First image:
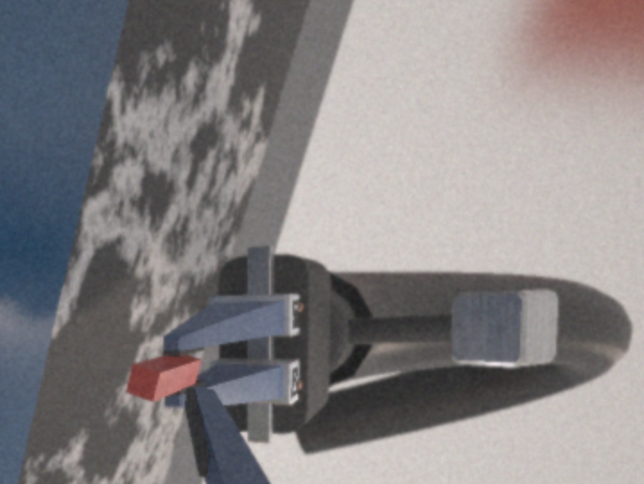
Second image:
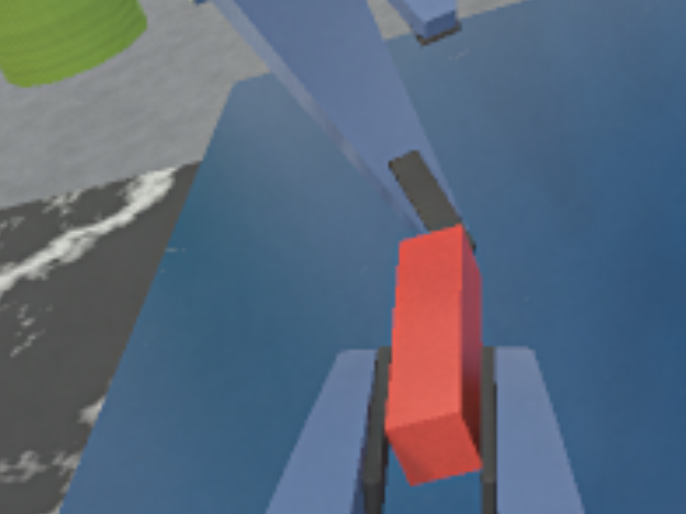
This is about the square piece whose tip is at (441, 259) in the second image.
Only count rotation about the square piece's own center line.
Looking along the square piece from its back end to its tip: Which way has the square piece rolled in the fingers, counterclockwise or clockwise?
Counterclockwise
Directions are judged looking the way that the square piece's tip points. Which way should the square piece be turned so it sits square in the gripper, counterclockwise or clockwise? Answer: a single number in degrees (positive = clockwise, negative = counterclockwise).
16
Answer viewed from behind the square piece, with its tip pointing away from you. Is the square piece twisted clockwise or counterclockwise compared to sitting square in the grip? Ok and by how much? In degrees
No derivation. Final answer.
Counterclockwise, 16°
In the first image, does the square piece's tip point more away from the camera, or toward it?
Toward
